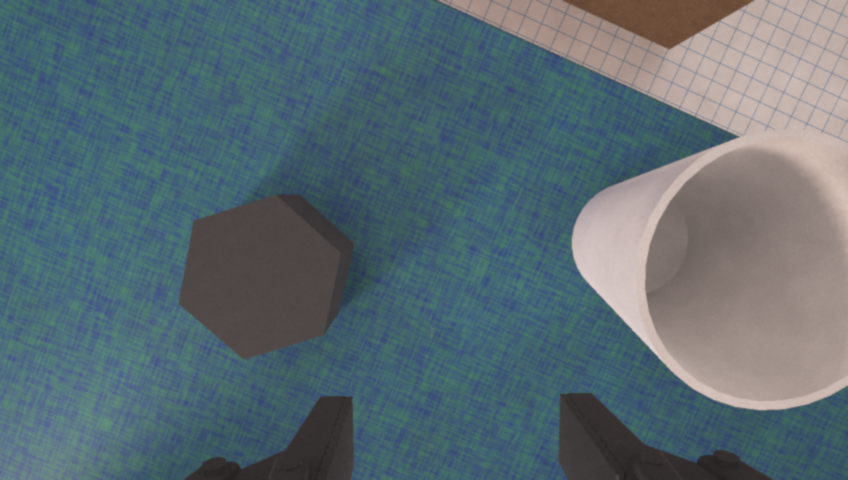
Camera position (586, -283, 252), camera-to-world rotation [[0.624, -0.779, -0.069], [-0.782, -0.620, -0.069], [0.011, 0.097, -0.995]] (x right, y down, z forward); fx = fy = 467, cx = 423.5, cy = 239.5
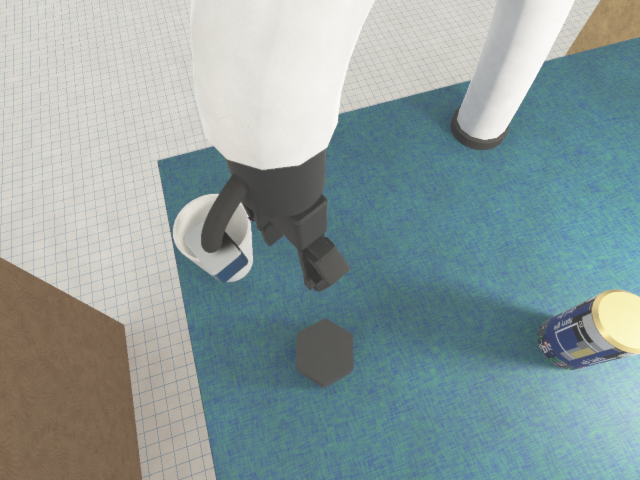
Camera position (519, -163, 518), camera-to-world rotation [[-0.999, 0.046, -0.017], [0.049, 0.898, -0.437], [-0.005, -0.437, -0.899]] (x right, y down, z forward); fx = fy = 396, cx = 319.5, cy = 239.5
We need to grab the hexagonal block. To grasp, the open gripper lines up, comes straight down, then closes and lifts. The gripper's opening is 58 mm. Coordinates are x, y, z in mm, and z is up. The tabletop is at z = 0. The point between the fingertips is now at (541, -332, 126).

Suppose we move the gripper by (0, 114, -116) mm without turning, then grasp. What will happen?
A finger catches its edge, and pushes it aside.

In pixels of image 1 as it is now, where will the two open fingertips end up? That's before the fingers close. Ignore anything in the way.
(208, 184) and (322, 183)

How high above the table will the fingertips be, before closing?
9 mm
